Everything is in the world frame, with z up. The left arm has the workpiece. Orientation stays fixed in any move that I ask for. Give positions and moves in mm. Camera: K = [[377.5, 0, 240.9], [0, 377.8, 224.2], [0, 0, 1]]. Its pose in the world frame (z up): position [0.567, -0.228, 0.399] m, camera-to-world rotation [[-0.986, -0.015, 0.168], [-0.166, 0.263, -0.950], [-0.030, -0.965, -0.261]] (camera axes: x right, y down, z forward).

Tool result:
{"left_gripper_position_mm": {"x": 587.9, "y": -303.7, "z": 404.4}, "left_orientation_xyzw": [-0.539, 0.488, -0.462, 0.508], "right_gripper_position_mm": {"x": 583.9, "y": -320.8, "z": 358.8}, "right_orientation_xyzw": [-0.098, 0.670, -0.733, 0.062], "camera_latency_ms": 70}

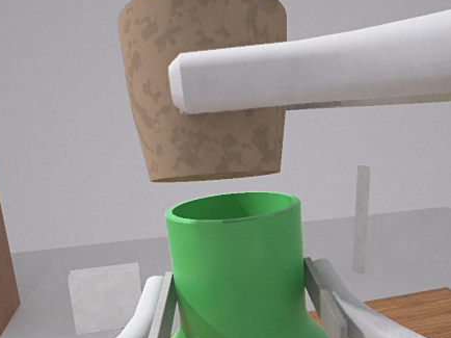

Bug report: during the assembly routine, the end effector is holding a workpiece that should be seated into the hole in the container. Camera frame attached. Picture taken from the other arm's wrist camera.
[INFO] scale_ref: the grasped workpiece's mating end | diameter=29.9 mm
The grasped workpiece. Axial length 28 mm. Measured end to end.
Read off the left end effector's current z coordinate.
404.4
